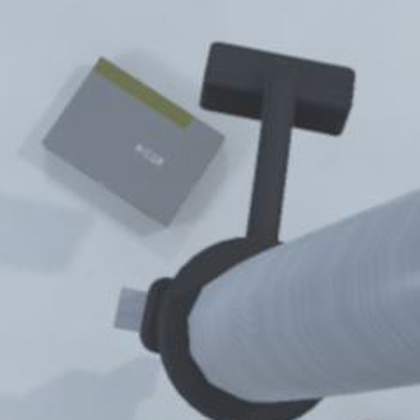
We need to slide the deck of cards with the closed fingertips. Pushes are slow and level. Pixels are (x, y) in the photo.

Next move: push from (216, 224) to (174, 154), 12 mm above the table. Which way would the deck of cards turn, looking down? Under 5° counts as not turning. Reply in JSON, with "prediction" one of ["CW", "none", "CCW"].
{"prediction": "CCW"}
